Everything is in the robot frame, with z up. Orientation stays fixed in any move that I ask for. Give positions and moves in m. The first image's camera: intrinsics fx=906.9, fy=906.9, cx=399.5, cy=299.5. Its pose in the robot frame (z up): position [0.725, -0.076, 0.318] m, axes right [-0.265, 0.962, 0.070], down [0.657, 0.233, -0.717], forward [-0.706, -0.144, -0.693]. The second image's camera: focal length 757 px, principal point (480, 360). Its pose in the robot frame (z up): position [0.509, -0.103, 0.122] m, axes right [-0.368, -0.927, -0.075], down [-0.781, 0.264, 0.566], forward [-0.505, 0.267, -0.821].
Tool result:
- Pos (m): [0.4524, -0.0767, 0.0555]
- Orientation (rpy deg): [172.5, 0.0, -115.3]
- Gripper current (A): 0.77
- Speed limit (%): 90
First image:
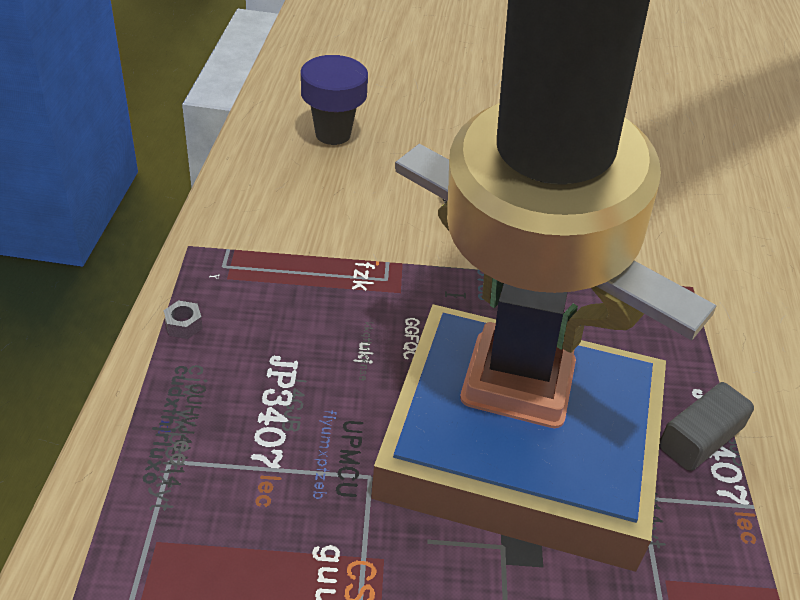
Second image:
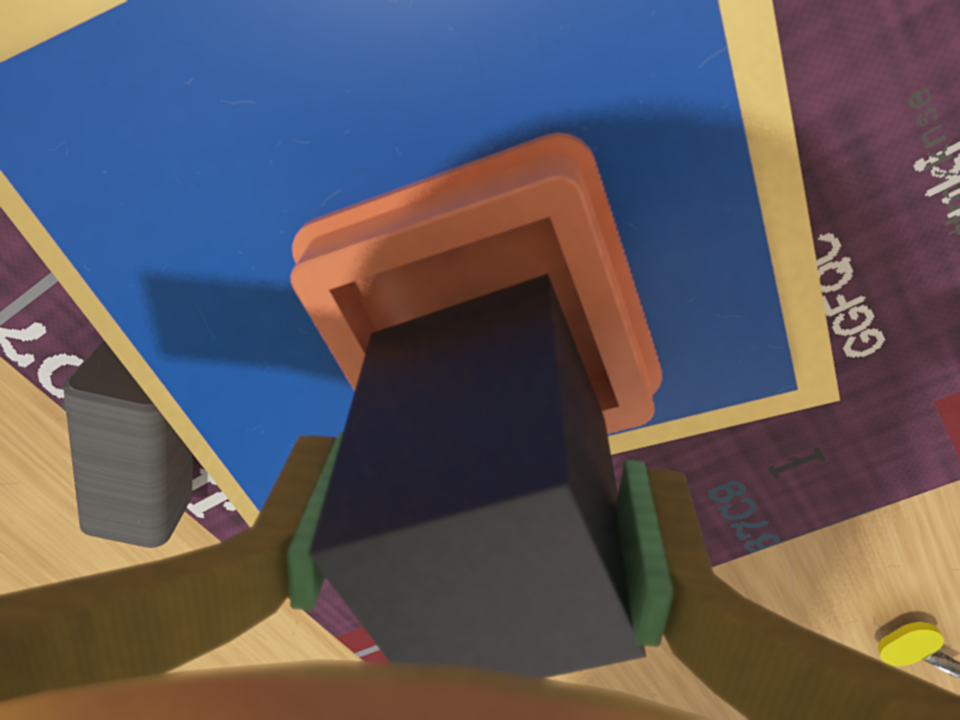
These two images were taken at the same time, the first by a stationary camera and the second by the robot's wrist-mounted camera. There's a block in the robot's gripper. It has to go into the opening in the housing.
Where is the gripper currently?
[0.4524, -0.0767, 0.0555]

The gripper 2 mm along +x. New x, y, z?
[0.4544, -0.0767, 0.0555]

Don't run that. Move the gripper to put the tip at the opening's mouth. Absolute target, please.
[0.4567, -0.0764, 0.0547]
